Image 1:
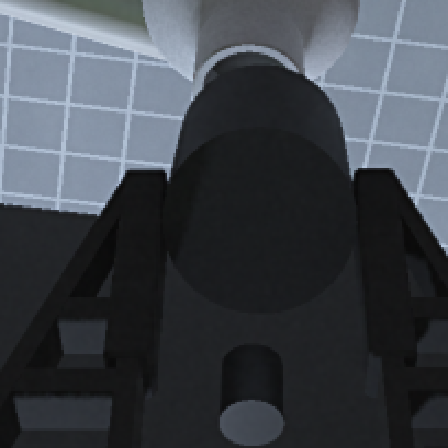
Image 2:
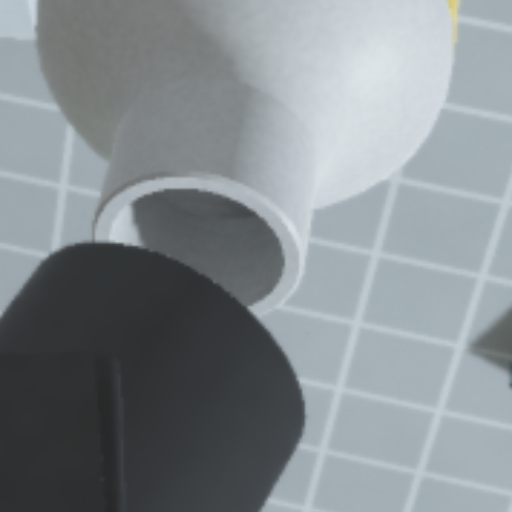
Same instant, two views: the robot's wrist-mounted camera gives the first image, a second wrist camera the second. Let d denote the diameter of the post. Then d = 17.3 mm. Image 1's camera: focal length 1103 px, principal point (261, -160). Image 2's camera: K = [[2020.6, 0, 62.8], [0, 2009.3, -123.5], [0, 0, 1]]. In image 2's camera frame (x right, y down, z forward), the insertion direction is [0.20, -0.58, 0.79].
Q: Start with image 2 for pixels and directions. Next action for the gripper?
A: Tilt the held piece's tail end 17° right and 3° to the near side, pivoting on its leading end. Shift the held piece 0.7 mm right and 1.9 mm to the far side. Then slide it straight on.
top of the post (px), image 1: (249, 90)
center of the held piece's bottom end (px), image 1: (261, 143)
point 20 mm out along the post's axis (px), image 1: (247, 179)
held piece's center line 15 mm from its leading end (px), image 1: (260, 187)
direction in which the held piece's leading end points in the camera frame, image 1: [0.01, -0.10, 1.00]
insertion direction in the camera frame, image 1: [0.00, -0.40, 0.92]
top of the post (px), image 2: (196, 252)
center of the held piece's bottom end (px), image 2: (164, 357)
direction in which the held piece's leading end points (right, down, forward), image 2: [0.49, -0.54, 0.69]
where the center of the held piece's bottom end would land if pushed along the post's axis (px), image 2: (190, 234)
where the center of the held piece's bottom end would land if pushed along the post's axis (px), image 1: (262, 88)

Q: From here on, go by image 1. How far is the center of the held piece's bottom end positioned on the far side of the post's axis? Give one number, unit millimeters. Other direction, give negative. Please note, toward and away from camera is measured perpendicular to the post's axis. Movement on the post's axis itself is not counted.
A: -0.4
